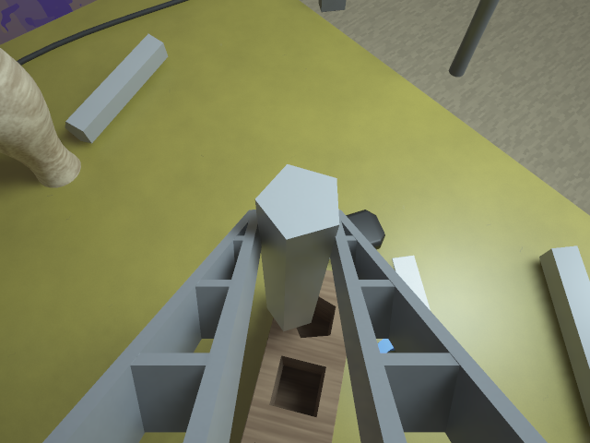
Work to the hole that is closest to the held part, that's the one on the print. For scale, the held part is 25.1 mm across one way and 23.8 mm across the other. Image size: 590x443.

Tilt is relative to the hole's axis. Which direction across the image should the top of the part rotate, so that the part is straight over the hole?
Left

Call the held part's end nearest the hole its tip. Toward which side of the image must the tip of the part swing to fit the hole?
Right

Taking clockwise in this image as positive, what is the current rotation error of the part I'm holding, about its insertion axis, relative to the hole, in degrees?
-13.4°

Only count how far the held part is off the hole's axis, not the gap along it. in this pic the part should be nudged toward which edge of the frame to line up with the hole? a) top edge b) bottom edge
b

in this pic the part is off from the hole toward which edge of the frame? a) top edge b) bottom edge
a

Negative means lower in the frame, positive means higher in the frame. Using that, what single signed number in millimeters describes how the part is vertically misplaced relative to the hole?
+1.5 mm

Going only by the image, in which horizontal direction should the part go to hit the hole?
Rightward

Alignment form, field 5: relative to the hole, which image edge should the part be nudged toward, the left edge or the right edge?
Right edge
